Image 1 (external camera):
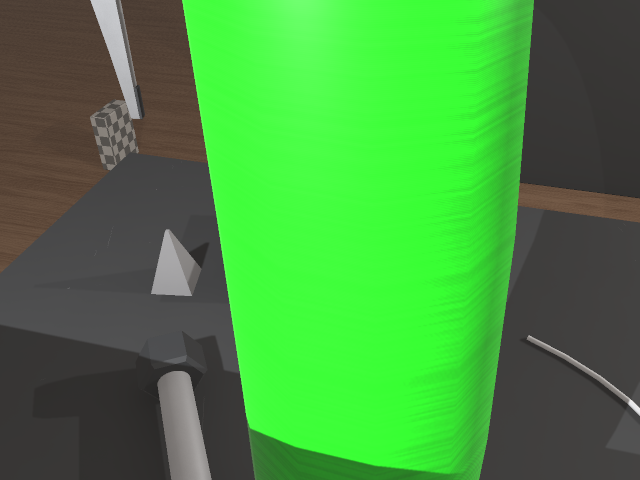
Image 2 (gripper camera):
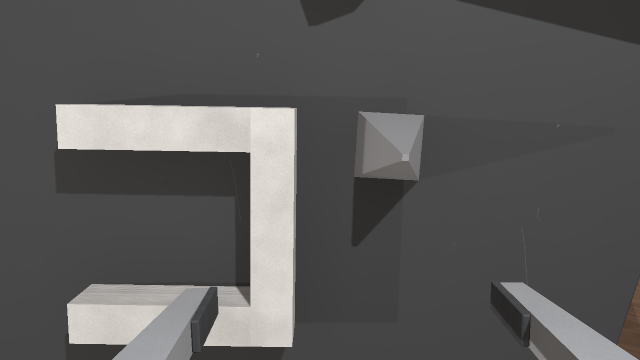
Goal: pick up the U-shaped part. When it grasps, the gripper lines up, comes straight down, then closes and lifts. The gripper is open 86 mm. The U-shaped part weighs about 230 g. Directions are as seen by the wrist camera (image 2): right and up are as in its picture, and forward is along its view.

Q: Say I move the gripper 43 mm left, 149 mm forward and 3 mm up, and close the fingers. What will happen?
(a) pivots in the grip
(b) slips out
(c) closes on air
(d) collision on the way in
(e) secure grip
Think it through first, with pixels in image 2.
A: Open fingertips: (193, 238) and (337, 236)
Their height above the table: 8 mm
Way in: clear.
The fingers overlap it by 24 mm from their tips.
Width at the pads: 23 mm
Once gripped, the pads press on it head-on.
Weight: about 230 g
Center of mass: (208, 223), 40 mm horizontally from the middle of where it's gripped
The pads can hold that.
Answer: e

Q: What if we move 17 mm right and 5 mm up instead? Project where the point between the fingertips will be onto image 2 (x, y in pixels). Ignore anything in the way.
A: (408, 281)

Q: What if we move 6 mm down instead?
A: (354, 316)

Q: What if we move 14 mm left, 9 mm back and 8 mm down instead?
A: (309, 329)

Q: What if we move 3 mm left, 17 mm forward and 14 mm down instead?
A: (342, 325)
